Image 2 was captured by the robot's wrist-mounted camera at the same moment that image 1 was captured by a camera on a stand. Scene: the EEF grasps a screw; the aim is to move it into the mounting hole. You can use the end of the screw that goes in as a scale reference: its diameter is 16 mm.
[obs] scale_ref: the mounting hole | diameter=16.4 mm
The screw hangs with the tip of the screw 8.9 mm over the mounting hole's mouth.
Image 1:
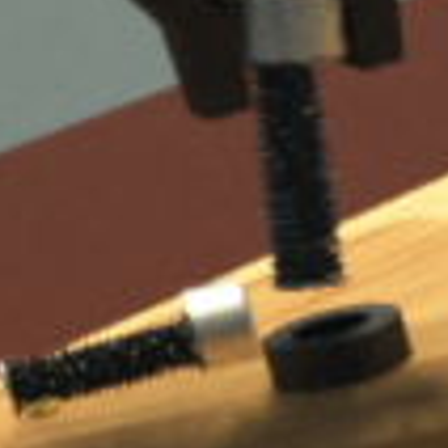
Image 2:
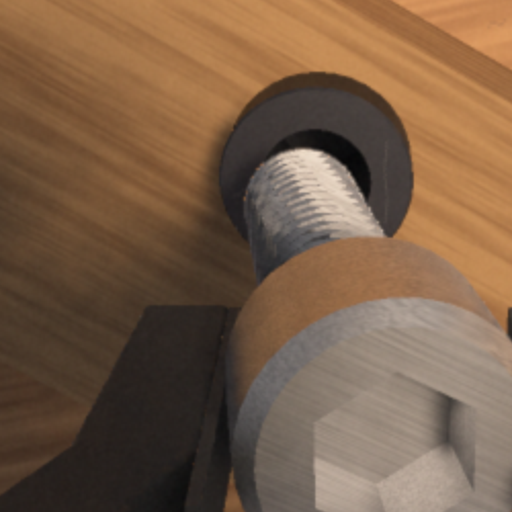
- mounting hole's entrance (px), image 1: x=330, y=325
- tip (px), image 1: x=310, y=286
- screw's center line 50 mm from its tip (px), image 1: x=279, y=35
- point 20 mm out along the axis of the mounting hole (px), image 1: x=303, y=231
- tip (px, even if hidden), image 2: x=300, y=201
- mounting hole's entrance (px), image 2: x=315, y=182
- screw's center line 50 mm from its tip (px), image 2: x=370, y=389
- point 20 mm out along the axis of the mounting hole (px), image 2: x=307, y=238
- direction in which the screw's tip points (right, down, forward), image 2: [-0.14, -0.20, 0.97]
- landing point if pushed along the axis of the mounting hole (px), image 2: x=304, y=178
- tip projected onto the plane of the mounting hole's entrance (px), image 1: x=322, y=327
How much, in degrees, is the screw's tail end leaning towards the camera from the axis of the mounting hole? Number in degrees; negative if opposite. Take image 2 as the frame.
4
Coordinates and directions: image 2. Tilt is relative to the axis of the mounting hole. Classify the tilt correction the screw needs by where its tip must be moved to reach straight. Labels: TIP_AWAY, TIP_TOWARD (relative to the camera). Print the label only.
TIP_TOWARD
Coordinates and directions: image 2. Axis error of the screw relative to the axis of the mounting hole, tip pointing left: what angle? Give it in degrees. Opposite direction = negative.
10
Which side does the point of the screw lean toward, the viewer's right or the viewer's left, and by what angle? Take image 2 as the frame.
The viewer's left, 10°
